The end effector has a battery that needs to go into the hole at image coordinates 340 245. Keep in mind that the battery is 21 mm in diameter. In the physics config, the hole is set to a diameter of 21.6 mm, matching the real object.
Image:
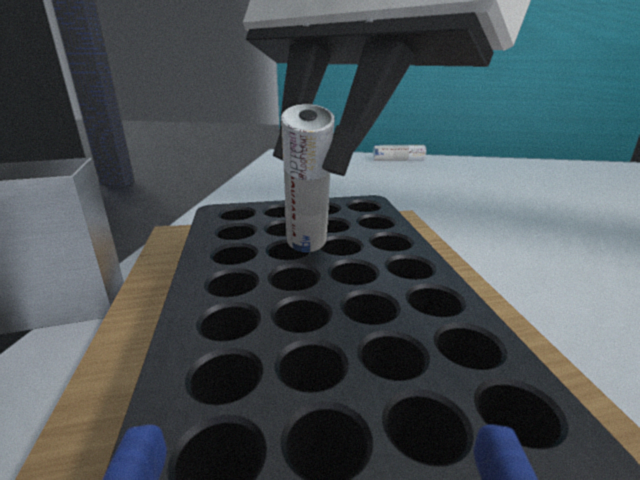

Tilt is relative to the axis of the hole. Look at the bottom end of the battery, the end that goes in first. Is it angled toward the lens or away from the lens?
away
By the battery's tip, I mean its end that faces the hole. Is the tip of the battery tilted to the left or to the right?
The tip is tilted to the left.
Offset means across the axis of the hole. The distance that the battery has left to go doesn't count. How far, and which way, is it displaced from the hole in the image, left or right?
18.3 mm left
